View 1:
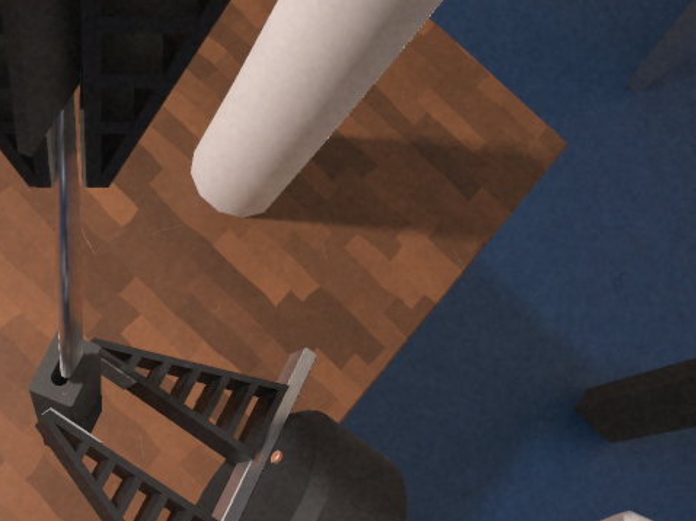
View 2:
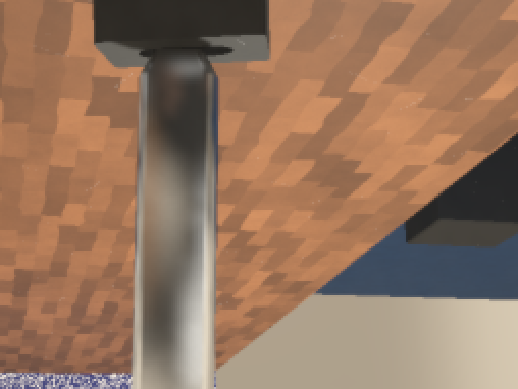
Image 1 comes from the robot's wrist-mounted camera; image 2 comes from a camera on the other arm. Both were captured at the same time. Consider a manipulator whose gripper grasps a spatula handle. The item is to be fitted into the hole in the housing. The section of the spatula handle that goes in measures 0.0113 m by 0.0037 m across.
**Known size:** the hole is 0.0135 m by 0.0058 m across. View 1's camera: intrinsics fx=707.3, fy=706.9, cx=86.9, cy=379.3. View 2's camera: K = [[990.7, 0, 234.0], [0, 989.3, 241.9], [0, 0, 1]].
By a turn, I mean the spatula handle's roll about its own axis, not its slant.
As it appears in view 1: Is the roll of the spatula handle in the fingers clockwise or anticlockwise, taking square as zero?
clockwise
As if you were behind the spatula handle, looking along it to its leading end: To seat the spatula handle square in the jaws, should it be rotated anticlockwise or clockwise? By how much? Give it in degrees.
anticlockwise, 25°
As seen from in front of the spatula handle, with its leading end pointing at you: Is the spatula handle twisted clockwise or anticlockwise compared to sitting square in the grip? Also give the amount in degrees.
anticlockwise, 25°
